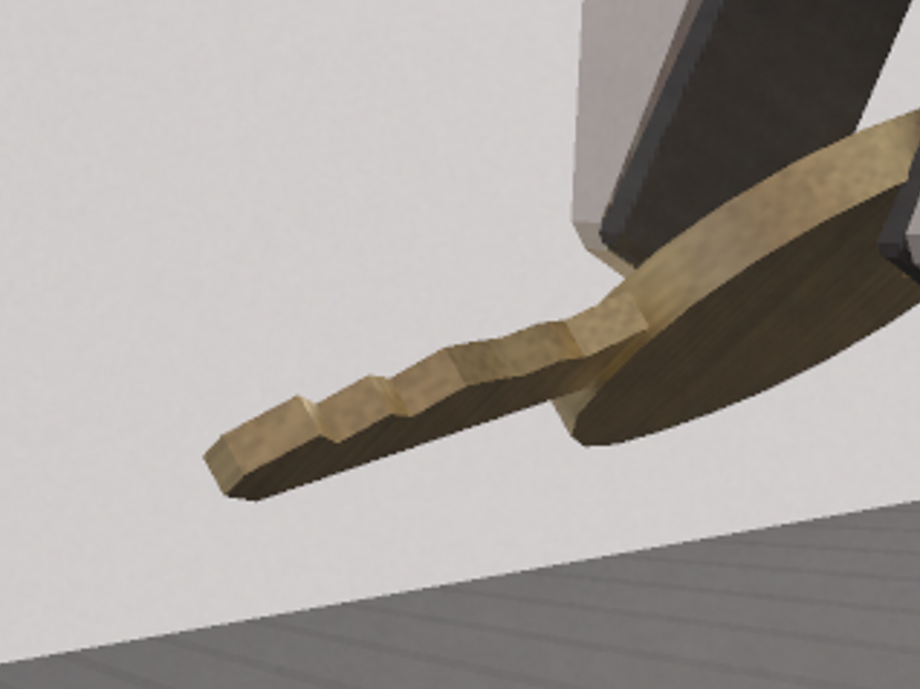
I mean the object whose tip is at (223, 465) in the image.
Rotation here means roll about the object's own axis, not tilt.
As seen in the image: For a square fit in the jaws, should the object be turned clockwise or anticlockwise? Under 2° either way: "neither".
Clockwise
